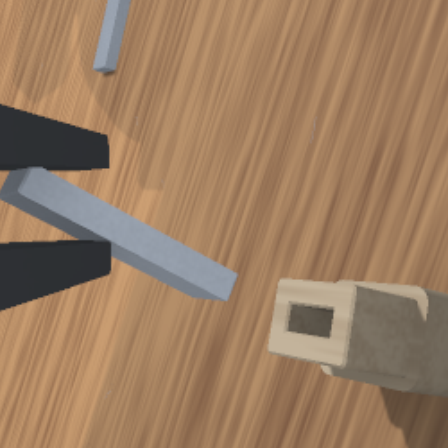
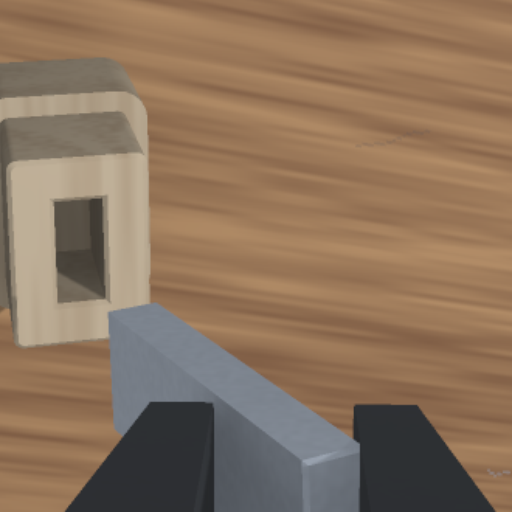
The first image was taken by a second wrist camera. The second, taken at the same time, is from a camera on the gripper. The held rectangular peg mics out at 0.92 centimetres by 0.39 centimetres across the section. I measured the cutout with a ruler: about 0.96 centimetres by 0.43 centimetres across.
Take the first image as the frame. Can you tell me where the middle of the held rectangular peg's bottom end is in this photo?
(216, 287)
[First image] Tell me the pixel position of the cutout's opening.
(308, 320)
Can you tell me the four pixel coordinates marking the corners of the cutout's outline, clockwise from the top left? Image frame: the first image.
(289, 303), (332, 309), (327, 338), (285, 330)
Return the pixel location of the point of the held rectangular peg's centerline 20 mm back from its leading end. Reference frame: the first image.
(92, 221)
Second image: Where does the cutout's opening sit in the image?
(80, 252)
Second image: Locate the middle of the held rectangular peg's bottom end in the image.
(133, 364)
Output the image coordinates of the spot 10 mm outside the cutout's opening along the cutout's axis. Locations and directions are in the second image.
(92, 297)
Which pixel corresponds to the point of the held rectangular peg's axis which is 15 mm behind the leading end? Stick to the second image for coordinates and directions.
(217, 432)
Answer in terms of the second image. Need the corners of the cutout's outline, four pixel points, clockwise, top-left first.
(54, 203), (103, 199), (106, 300), (57, 305)
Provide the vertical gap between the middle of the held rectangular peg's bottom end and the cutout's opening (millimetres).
19
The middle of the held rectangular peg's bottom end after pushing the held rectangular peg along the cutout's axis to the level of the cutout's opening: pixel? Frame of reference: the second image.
(104, 269)
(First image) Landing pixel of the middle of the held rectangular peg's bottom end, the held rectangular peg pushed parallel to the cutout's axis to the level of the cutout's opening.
(318, 307)
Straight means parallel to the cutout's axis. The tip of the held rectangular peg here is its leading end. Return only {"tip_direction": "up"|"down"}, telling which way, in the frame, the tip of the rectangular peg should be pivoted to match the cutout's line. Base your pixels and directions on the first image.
{"tip_direction": "up"}
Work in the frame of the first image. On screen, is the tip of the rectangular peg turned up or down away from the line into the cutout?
down
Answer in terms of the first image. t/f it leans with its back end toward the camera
false
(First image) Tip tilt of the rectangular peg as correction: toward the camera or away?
As correction, the tip should be tilted 6° away from the camera.
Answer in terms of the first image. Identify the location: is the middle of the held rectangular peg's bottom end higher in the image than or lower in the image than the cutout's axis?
Higher
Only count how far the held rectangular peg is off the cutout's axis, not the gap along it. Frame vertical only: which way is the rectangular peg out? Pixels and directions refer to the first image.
Toward the top
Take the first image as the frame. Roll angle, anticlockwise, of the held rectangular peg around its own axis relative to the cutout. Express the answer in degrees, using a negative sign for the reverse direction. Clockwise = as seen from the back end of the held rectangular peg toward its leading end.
0
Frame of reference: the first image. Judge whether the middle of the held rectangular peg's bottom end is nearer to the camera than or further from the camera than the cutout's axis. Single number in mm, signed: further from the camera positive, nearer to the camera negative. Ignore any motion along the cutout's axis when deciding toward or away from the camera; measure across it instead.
-2
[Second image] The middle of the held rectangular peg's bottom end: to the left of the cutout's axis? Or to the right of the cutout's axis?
Right
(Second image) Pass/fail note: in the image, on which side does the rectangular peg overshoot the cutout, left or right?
Right
